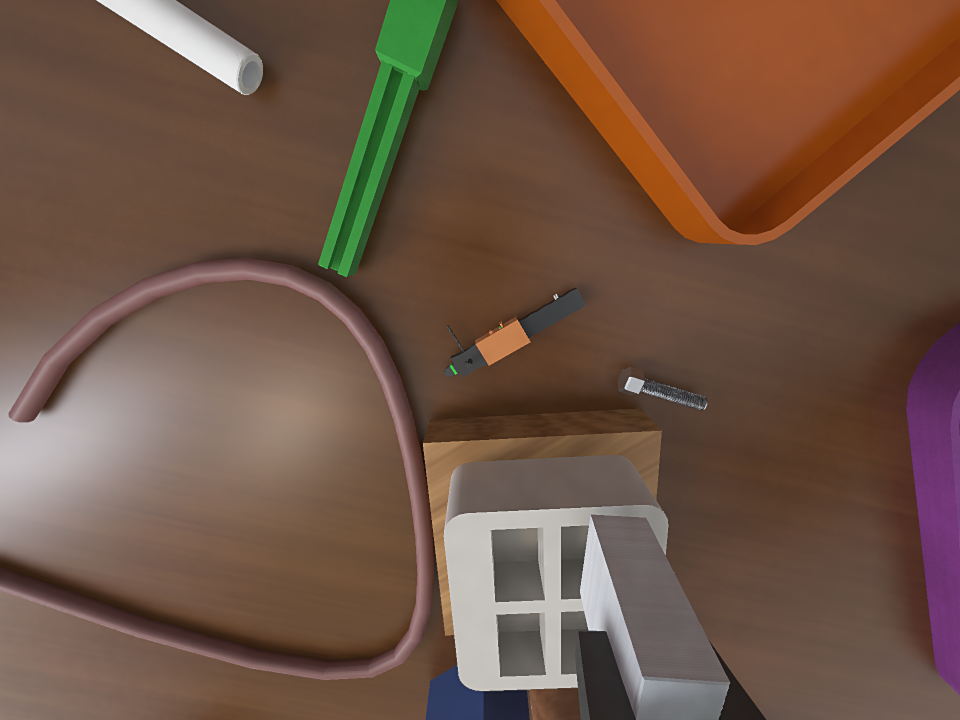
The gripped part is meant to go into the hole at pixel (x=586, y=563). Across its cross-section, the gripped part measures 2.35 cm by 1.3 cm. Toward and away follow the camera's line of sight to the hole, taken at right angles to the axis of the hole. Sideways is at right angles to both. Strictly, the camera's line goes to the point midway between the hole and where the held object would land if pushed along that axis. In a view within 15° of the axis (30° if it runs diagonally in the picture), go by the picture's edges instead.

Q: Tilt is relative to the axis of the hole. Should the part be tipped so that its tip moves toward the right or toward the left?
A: Its tip should move toward the left.
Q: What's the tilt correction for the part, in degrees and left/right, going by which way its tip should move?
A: 2.2° left
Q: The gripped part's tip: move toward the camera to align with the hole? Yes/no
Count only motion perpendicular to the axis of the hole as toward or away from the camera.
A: no
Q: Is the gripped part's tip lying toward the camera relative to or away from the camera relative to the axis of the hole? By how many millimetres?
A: 6.0 mm toward
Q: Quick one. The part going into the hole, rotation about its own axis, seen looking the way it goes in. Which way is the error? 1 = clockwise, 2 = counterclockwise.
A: 1
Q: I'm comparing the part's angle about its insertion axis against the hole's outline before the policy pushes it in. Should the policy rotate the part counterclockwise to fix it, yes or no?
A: Yes.
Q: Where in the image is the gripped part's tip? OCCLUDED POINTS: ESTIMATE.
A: [611, 555]
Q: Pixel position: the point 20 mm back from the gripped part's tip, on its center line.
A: [637, 631]
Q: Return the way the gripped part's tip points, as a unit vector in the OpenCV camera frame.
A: [0.05, -0.30, 0.95]
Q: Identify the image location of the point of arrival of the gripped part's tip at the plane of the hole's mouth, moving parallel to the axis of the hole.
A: [604, 538]
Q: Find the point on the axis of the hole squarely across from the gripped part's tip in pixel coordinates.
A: [592, 580]
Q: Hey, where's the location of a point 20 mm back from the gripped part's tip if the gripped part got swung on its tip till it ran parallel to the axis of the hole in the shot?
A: [641, 631]
